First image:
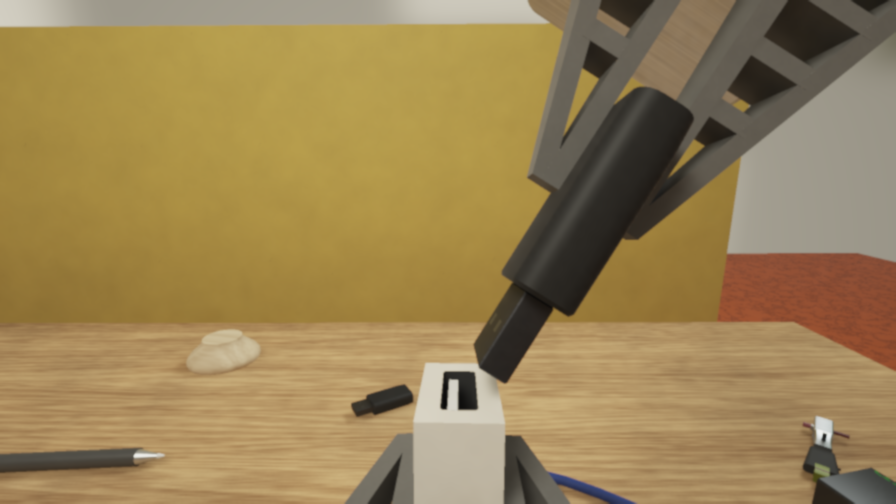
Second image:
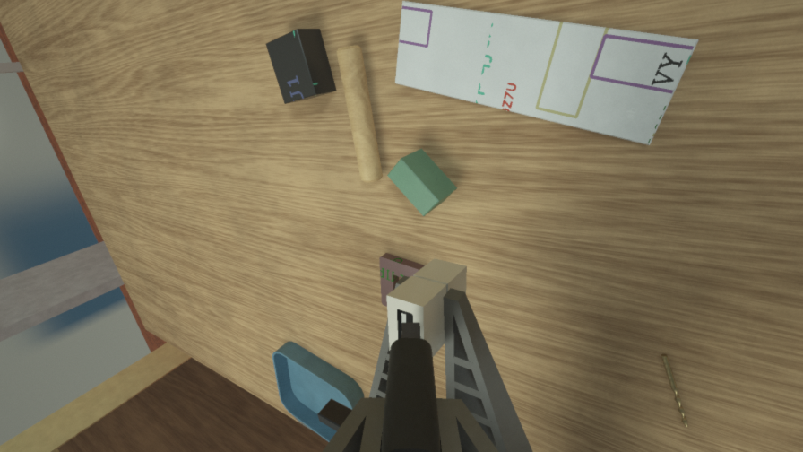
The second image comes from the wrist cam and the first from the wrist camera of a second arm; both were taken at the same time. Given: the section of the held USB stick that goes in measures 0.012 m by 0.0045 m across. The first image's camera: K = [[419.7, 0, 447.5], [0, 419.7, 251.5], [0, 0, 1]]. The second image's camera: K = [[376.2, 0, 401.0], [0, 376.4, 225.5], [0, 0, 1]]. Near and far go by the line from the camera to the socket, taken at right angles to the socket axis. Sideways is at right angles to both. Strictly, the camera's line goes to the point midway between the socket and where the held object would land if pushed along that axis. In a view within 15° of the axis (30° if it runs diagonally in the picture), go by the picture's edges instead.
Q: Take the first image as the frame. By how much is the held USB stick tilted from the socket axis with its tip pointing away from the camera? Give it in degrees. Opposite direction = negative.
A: -8
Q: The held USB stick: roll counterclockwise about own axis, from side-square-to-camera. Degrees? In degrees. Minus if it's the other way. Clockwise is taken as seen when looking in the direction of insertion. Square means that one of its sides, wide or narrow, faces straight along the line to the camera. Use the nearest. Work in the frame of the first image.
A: 13
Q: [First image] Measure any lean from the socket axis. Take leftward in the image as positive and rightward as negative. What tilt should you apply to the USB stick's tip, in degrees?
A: -31°
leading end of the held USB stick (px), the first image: x=487, y=363
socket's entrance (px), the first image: x=459, y=388
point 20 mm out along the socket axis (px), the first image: x=460, y=253
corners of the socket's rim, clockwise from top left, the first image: x=443, y=370, x=475, y=371, x=478, y=410, x=439, y=410
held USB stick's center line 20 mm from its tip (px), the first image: x=561, y=247
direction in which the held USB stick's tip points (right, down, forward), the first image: [-0.53, 0.85, 0.03]
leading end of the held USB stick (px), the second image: x=410, y=343
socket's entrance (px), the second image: x=405, y=331
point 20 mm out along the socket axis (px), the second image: x=358, y=377
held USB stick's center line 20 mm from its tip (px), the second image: x=410, y=396
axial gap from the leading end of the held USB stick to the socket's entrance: 3.8 mm
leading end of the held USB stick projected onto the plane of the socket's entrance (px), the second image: x=418, y=335
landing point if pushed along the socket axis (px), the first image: x=487, y=388
